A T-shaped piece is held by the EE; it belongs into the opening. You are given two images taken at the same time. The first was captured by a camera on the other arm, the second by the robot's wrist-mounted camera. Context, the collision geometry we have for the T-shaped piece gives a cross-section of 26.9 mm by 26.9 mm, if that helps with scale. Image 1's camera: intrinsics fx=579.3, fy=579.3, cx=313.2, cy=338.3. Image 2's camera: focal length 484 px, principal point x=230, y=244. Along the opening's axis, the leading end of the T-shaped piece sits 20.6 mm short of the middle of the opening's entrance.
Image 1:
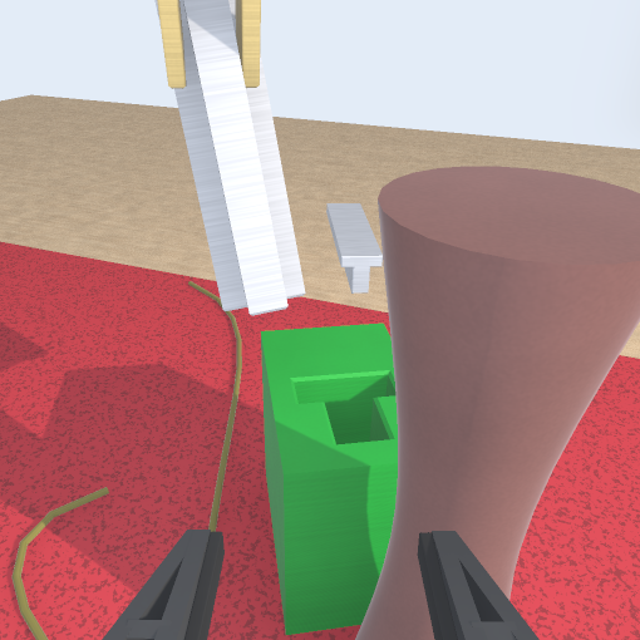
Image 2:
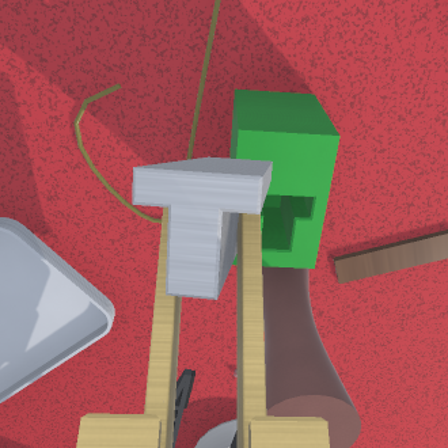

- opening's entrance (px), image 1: x=351, y=405
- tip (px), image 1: x=266, y=306
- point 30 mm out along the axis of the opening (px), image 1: x=357, y=316
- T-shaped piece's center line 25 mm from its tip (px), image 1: x=249, y=225
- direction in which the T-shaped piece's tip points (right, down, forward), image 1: [0.18, 0.96, 0.22]
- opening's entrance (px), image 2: x=278, y=224
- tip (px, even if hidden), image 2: x=238, y=191
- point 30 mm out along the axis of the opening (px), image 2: x=285, y=257
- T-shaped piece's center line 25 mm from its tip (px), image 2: x=232, y=197
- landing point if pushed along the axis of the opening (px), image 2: x=237, y=171
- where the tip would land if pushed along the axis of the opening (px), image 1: x=267, y=361
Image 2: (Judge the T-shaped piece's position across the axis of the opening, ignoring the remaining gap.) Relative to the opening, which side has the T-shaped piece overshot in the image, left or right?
Left
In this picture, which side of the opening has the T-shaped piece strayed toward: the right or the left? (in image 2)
It has strayed toward the left.
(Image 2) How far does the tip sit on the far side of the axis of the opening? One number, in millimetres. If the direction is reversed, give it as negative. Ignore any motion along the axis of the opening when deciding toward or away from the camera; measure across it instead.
-31.0
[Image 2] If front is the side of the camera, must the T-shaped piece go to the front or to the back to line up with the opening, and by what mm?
To the back, 31.0 mm.
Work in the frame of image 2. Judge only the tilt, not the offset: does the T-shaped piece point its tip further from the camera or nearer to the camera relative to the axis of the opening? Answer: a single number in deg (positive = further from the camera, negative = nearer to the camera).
21
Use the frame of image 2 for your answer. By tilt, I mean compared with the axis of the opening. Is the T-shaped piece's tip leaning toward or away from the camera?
It's leaning away from the camera.
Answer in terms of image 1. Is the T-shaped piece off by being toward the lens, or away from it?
Away from the lens, 22.8 mm.
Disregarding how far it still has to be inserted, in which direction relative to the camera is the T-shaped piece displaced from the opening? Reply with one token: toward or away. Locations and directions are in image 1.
away
